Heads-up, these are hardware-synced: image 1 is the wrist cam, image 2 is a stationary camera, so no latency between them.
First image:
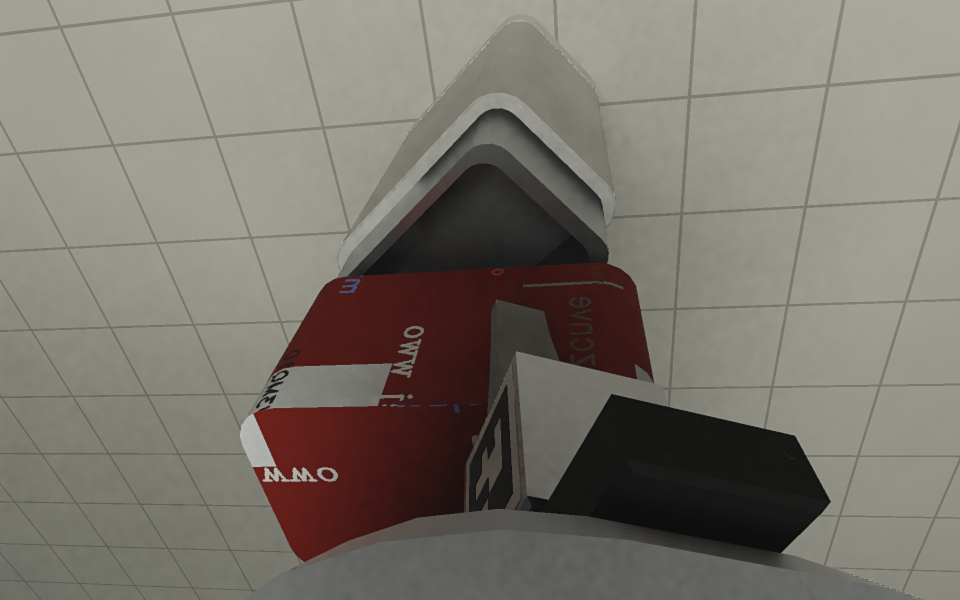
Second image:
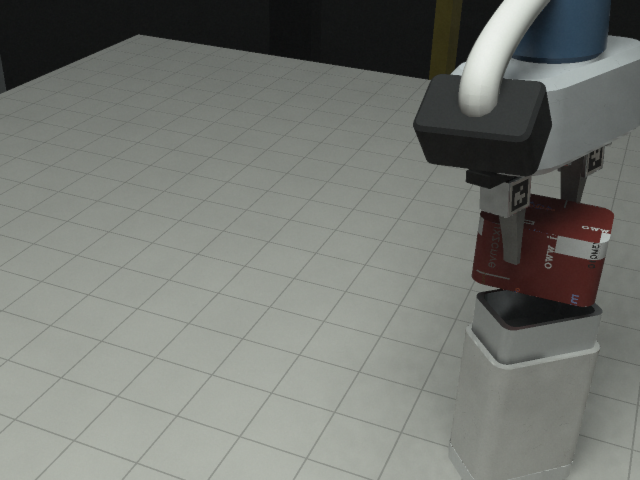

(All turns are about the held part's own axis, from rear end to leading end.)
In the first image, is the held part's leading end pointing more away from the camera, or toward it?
Away

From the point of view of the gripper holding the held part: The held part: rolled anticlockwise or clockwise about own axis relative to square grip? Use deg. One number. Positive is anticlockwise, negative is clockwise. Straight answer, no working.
24

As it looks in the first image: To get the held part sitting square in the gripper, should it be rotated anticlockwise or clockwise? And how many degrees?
Clockwise, 24°
